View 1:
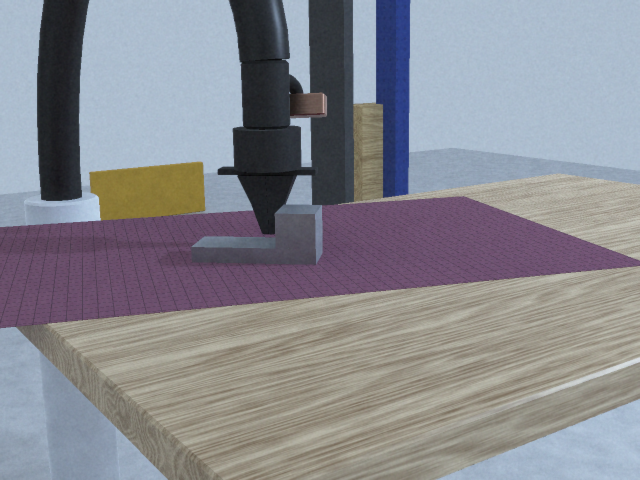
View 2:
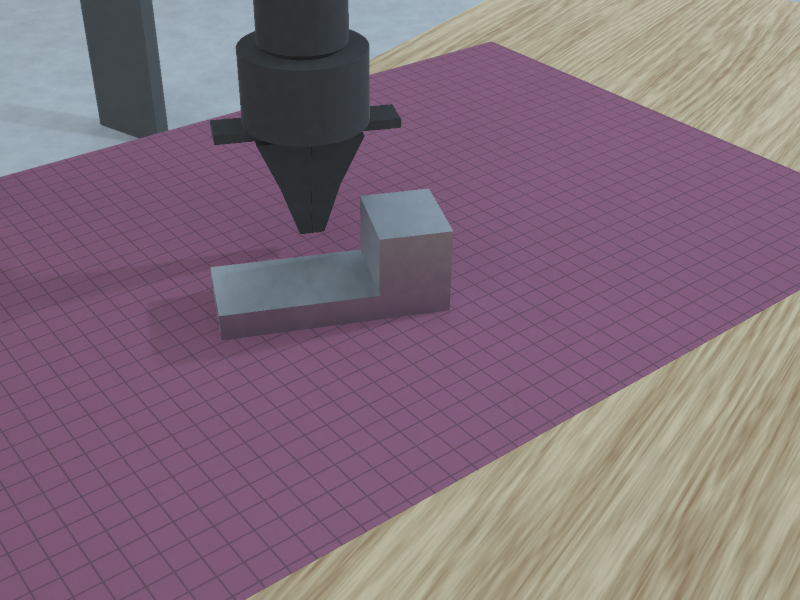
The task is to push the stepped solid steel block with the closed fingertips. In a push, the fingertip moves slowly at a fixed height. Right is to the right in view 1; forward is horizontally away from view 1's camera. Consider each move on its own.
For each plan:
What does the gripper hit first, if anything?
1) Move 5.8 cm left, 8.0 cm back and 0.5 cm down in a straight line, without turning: The stepped solid steel block
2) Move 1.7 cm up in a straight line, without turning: Nothing
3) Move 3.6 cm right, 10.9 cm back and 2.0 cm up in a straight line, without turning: The stepped solid steel block
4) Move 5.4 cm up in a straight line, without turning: Nothing
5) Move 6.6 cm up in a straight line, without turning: Nothing
